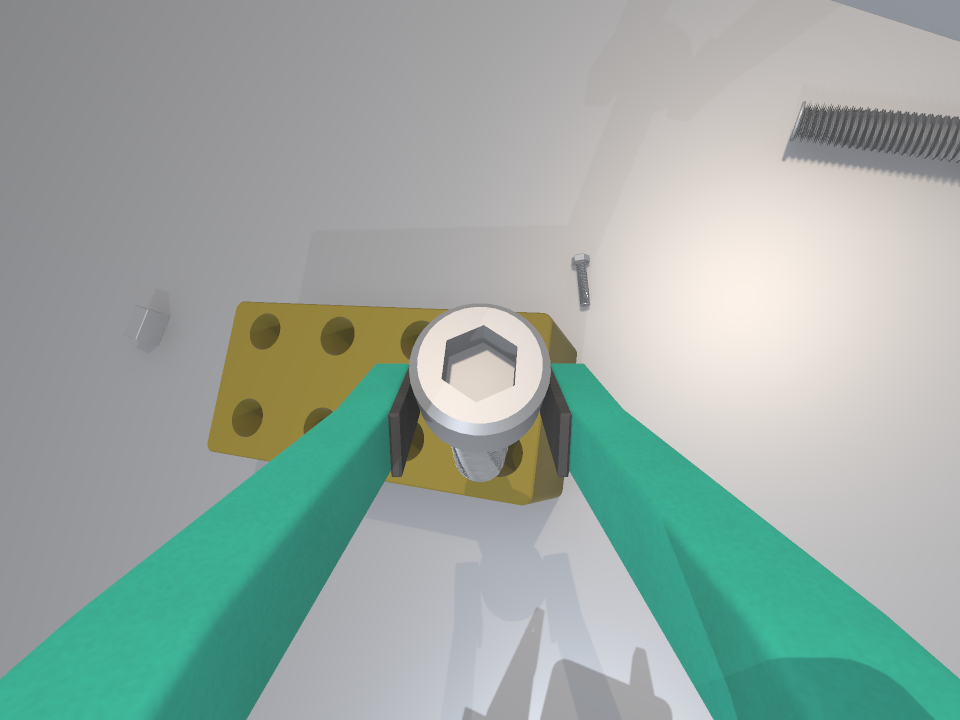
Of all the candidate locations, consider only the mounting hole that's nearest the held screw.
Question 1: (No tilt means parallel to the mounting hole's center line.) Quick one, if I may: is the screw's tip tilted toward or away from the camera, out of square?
Away

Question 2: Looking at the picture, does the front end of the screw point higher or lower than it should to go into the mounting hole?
lower

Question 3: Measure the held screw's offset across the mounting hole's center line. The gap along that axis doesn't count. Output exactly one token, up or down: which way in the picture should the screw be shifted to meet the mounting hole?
up

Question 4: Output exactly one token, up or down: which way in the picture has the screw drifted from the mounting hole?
down

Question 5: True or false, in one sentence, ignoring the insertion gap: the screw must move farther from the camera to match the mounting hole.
True, it must move farther from the camera.

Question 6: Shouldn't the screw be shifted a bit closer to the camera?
No

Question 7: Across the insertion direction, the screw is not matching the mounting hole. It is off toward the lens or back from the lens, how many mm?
Toward the lens, 1.7 mm.
